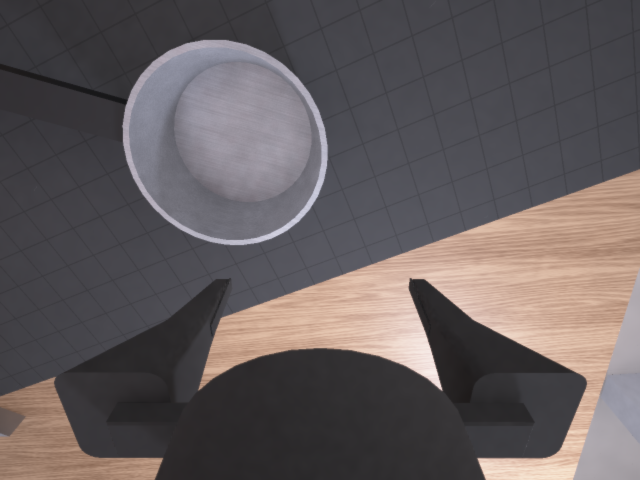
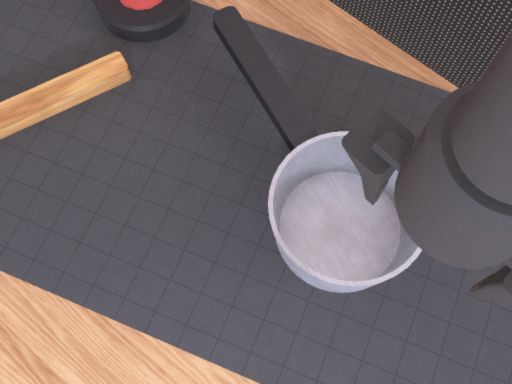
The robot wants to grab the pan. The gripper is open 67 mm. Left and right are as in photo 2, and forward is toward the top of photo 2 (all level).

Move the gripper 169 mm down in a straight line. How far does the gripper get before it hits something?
About 154 mm
